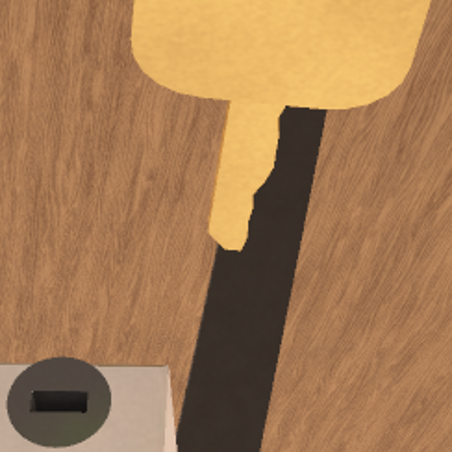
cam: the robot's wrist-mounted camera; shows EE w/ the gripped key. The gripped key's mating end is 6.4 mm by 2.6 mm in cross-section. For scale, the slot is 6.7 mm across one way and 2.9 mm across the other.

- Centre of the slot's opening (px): x=59, y=401
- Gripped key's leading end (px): x=233, y=240
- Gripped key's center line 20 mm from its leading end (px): x=253, y=134
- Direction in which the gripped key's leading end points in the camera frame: [-0.13, 0.48, 0.87]
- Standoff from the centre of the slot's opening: 10.7 mm
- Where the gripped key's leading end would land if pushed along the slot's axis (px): x=234, y=290
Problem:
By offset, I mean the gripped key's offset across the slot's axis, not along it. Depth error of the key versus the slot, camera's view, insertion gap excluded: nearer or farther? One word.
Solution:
farther
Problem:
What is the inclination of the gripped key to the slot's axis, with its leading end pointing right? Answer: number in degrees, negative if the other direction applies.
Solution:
-7
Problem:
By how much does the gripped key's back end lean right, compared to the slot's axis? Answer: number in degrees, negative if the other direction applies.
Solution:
7
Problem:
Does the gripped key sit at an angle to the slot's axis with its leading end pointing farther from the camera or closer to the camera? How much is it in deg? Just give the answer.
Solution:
1 degree farther
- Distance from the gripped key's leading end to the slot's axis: 26.0 mm
